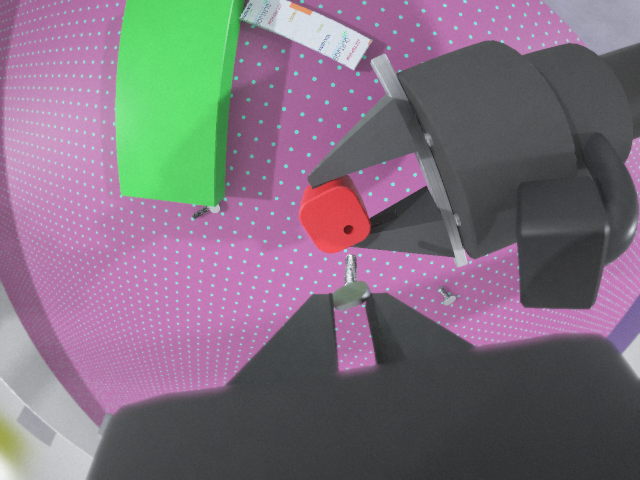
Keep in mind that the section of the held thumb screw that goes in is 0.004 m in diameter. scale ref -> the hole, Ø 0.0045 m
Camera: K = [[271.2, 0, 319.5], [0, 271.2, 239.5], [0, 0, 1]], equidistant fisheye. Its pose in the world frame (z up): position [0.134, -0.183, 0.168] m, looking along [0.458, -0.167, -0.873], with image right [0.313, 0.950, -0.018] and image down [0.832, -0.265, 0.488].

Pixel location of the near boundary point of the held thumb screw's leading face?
(350, 253)
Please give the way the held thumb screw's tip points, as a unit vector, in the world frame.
[0.00, 0.09, -1.00]
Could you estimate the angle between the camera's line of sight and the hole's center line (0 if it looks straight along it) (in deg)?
27
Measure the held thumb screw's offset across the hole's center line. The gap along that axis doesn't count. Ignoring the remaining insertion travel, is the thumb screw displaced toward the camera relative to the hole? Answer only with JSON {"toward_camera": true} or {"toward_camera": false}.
{"toward_camera": false}
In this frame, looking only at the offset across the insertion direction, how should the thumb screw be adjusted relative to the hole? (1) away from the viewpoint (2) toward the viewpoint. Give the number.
2
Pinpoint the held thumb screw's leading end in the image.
(351, 258)
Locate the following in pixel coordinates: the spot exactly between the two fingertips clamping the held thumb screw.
(349, 300)
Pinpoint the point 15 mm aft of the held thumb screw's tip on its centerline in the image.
(350, 285)
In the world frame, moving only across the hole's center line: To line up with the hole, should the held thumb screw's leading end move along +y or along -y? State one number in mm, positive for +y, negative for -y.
1
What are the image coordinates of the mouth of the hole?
(348, 229)
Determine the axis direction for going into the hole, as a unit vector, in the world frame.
[0.01, 0.00, -1.00]
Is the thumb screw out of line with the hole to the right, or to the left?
left
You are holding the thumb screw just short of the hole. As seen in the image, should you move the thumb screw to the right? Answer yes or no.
Yes
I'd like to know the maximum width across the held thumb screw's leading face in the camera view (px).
11
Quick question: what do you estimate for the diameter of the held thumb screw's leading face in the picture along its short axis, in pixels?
9
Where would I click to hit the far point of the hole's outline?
(349, 234)
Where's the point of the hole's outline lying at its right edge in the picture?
(354, 229)
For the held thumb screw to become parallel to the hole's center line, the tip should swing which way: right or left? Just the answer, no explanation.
Left
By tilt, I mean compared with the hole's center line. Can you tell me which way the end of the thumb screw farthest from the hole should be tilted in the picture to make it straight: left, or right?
Right
